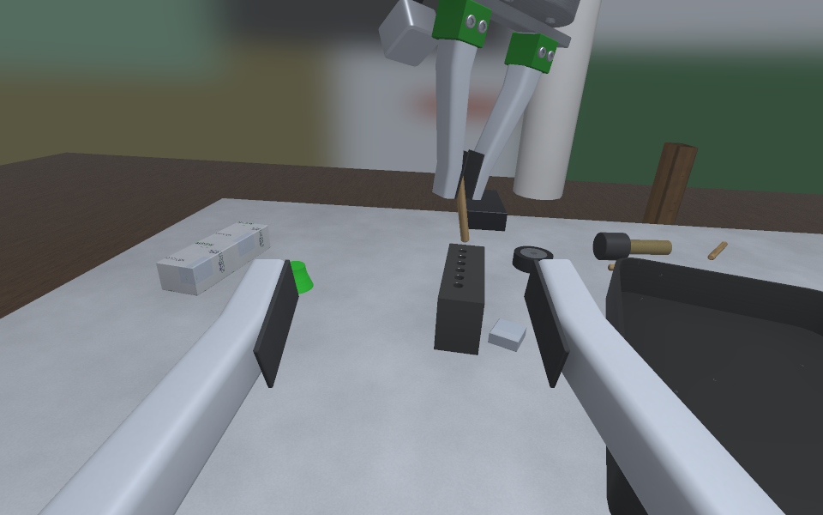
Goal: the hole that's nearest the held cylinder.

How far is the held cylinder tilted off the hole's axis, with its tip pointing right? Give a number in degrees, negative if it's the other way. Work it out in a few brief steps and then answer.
Tip at (465, 241)
30 mm back along its center line: (461, 197)
If it were straight, that would be at (469, 195)
The difference has a component of 8.5 px left
At about 1.63 px/mm, that's 8.5 / 1.63 = 5.2 mm
Its rear end leans asin(5.2 / 30) = 10° that way, so its tip points right
Answer: 10
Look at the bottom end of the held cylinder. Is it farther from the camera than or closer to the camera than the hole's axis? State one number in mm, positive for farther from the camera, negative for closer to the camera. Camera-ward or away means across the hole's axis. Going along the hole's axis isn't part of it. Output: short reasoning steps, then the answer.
Tip at (465, 241), hole at (461, 256)
Gap along the axis ≈ 11.8 mm
Pushed straight in, it lands at (463, 257)
Its miss has a component of 0.6 px closer to the camera
Scale that way ≈ 0.59 px/mm
Offset = 0.6 / 0.59 = 1.0 mm
Answer: -1.0
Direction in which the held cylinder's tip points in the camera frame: [0.15, 0.86, 0.48]
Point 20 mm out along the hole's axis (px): (464, 228)
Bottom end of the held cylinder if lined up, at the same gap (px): (463, 240)
